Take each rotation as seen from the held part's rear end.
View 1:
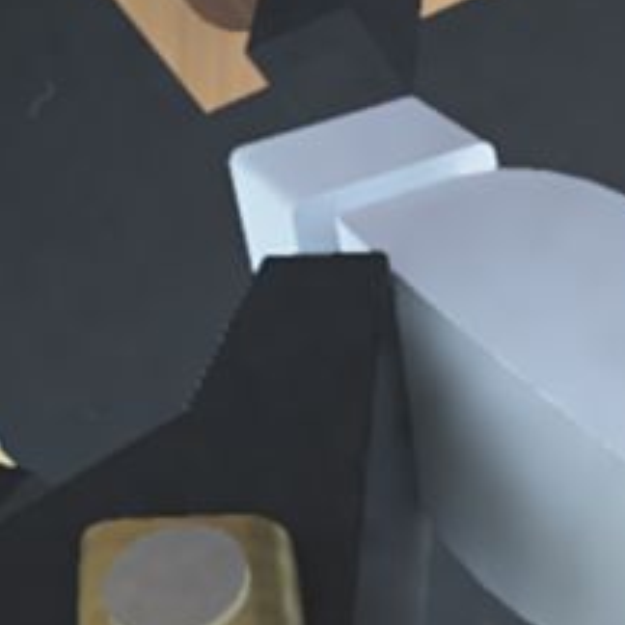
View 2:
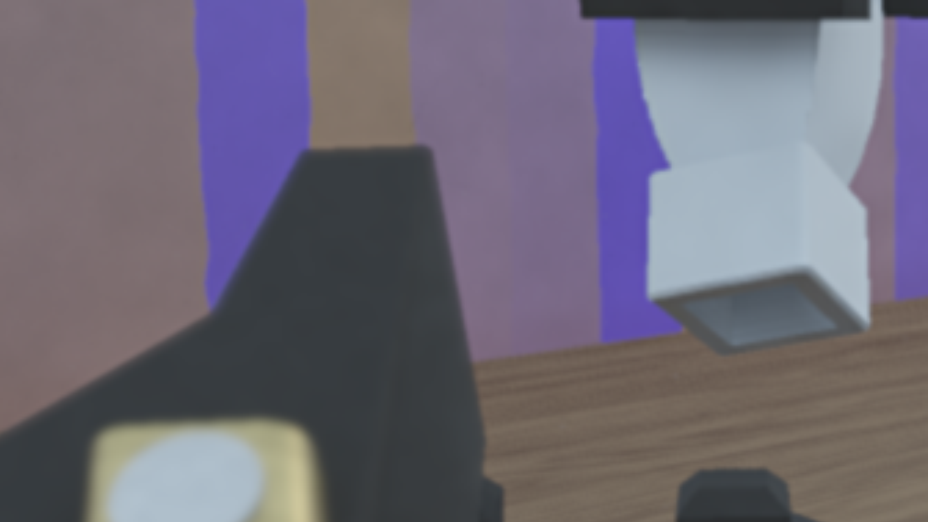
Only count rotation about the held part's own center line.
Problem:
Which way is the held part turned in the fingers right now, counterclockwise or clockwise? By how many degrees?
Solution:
Counterclockwise, 4°
